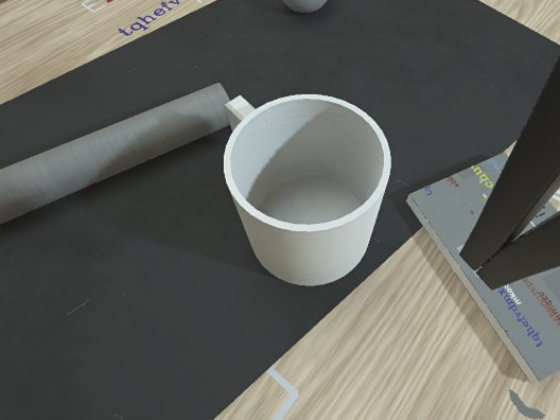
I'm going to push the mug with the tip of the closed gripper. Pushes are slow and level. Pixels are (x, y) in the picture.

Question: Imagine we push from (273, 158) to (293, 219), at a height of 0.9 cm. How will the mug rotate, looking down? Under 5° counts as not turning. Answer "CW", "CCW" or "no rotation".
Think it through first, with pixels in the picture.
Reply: In the picture, it goes mostly down.
The center of mass is at (303, 196). Projected to the push's height, it's at (304, 215).
The push's line passes left of the center of mass.
Pushing down, left of the center of mass, turns it counterclockwise.
Answer: CCW
